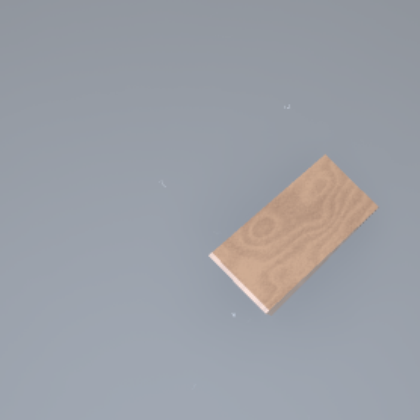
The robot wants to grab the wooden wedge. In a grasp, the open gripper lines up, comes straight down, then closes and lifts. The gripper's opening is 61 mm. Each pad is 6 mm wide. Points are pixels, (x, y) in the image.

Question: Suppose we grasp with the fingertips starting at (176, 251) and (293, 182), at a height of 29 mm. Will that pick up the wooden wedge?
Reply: No
